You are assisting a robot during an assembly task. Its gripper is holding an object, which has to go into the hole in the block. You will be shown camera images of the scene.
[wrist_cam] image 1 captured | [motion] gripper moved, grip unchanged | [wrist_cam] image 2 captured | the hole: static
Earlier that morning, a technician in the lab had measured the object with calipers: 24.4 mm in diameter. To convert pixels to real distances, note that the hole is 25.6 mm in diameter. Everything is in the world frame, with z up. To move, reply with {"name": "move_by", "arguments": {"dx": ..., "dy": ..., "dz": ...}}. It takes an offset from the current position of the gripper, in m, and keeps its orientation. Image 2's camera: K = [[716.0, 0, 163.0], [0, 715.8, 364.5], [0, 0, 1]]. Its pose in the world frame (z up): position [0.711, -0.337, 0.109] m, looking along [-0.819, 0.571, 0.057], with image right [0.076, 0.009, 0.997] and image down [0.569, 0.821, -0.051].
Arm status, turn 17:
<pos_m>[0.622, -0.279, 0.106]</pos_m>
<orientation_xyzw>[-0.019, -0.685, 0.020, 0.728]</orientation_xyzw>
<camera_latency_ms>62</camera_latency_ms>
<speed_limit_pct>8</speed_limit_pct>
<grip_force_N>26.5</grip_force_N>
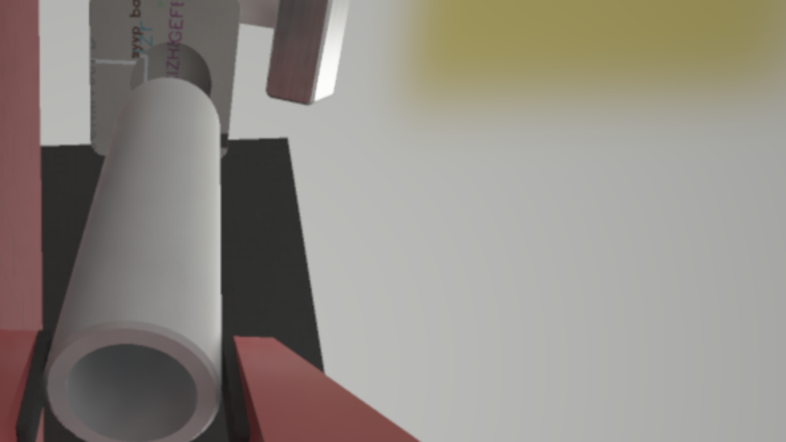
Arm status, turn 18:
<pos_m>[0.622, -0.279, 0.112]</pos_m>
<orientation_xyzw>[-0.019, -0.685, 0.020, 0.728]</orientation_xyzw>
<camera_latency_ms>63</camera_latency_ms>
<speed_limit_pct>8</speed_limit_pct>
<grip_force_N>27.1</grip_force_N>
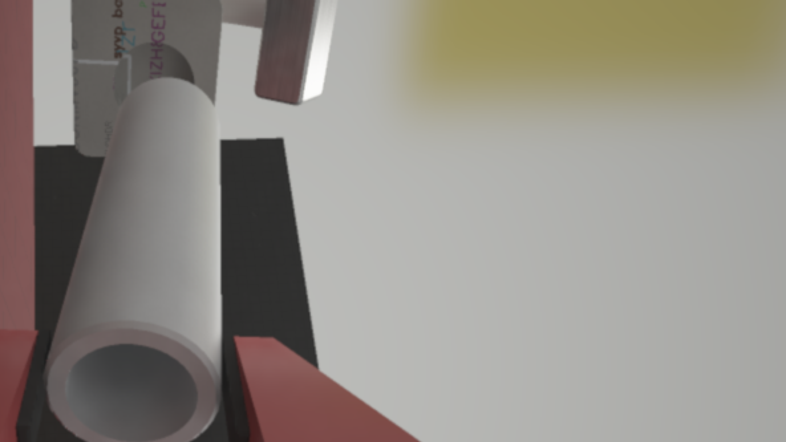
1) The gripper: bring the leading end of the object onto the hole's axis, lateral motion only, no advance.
{"name": "move_by", "arguments": {"dx": 0.000, "dy": 0.005, "dz": -0.003}}

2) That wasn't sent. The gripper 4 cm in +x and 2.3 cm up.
{"name": "move_by", "arguments": {"dx": 0.040, "dy": 0.000, "dz": 0.023}}

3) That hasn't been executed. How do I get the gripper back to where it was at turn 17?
{"name": "move_by", "arguments": {"dx": 0.000, "dy": 0.000, "dz": -0.006}}

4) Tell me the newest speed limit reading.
8%
